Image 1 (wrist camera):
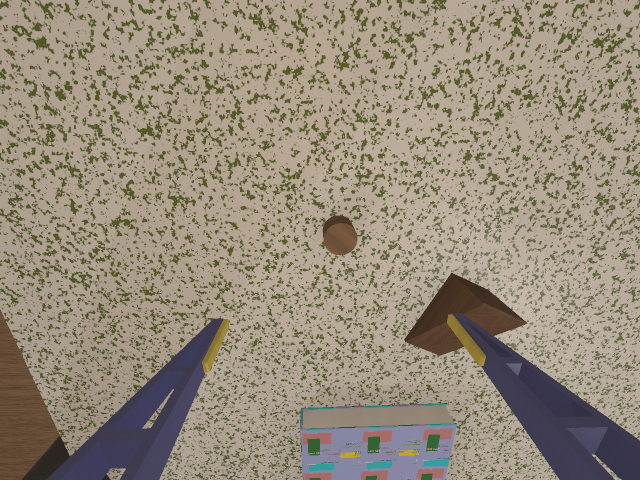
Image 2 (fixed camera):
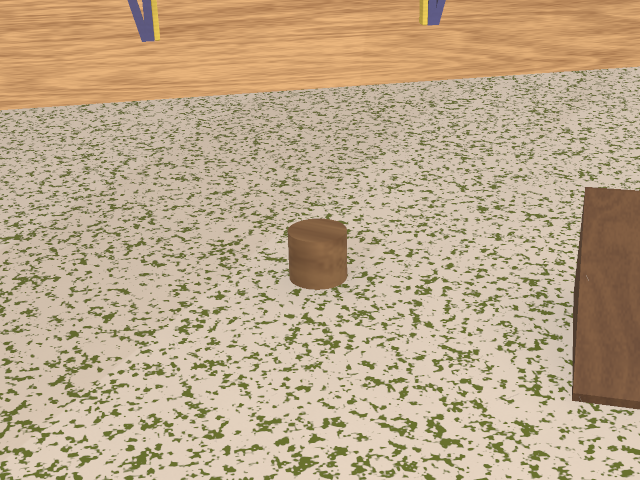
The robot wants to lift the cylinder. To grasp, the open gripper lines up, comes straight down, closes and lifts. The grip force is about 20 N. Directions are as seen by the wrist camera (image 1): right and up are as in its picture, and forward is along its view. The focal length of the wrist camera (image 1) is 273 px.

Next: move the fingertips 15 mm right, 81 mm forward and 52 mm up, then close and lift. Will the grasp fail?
Yes
